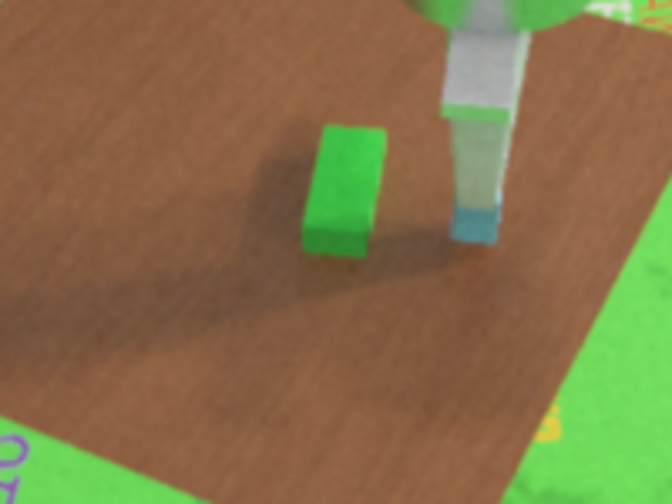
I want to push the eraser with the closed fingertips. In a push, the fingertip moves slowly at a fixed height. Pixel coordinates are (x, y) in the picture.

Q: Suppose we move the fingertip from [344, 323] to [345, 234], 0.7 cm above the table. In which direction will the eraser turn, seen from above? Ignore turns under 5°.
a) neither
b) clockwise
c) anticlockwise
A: a
